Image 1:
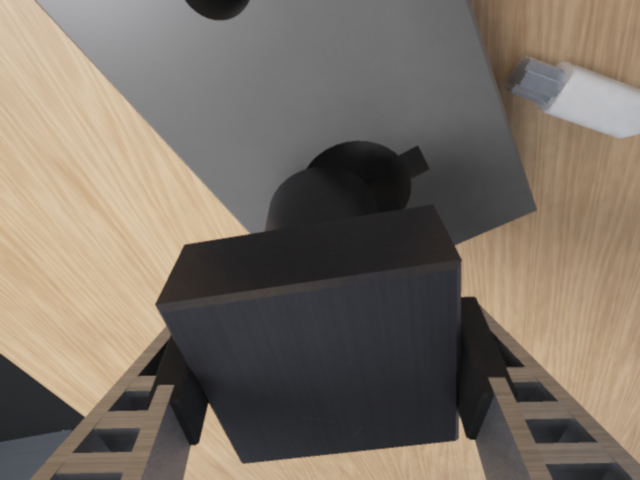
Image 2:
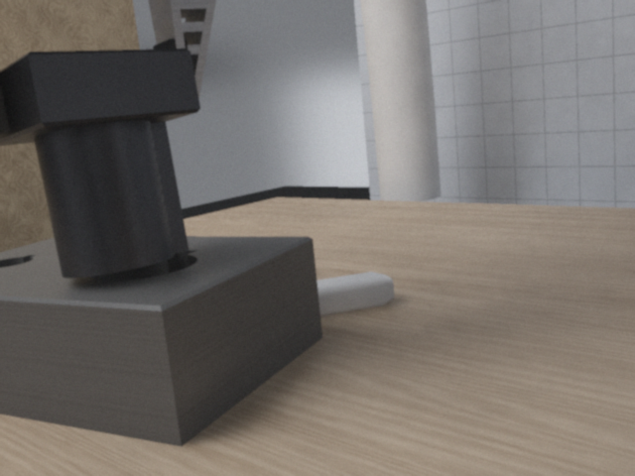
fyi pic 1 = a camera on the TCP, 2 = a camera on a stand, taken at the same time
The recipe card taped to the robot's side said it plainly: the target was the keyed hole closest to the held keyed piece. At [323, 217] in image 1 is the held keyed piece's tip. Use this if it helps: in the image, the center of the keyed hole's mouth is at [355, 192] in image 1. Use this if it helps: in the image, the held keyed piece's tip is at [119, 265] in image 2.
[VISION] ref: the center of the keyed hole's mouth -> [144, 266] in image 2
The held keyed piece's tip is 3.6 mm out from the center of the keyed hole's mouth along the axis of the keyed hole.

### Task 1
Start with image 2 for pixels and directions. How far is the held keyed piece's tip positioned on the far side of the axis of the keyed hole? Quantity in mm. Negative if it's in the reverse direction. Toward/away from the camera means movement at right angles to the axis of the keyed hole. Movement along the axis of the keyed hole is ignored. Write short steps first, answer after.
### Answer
Image 2: tip at [119, 265], keyed hole at [144, 266]
Image 1: tip at [323, 217], keyed hole at [355, 192]
Let g be the gap along the axis, d the offset away from image 2's camera, and s the offset to the right in image 2
s ≈ -8.0 mm
In image 2 it looks 1.6 mm out along the axis: 0.98 g + 0.2 d = 1.6
In image 1 it looks 6.2 mm out along the axis: 0.54 g - 0.75 d + 0.37 s = 6.2
Solving: g = 3.6 mm, d = -9.6 mm
Final answer: -9.6
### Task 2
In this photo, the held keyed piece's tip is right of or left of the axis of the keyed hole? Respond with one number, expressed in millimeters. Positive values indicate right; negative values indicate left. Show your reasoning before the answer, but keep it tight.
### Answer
Tip at [119, 265], keyed hole at [144, 266]
Gap along the axis ≈ 3.6 mm
Pushed straight in, it lands at [121, 276]
Its miss has a component of 24.9 px left
Scale that way ≈ 3.1 px/mm
Offset = 24.9 / 3.1 = 8.0 mm
Final answer: -8.0
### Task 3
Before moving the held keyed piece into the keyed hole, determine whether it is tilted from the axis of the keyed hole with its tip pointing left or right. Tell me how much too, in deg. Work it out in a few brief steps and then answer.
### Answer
Tip at [119, 265]
50 mm back along its center line: [89, 111]
If it were straight, that would be at [95, 109]
The difference has a component of 6.1 px left
At about 3.32 px/mm, that's 6.1 / 3.32 = 1.8 mm
Its rear end leans asin(1.8 / 50) = 2° that way, so its tip points right
Final answer: Right, 2°
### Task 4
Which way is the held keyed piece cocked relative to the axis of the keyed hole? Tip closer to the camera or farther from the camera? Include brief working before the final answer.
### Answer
If it were straight, the held keyed piece would be seen about 79° from end-on
It's seen about 84° from end-on
Its rear end leans 84 - 79 = 5° farther from the camera, so its tip points closer to the camera
Final answer: Closer
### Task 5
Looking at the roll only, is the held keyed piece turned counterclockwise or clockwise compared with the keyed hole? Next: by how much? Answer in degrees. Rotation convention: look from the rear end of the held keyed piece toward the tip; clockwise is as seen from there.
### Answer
Clockwise, 21°
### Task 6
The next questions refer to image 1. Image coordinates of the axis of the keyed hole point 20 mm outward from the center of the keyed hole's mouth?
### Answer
[361, 230]
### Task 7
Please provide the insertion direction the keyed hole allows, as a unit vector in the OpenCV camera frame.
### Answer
[-0.02, -0.63, 0.78]
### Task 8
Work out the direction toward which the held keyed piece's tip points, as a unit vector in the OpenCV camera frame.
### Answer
[-0.01, -0.55, 0.84]
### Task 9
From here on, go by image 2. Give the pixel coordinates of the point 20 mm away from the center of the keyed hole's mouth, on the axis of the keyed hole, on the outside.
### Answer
[136, 208]
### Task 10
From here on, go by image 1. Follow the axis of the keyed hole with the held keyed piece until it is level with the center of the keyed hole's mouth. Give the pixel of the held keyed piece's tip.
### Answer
[323, 211]
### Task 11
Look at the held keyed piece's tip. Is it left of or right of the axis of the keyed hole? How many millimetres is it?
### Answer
Left, 11.0 mm
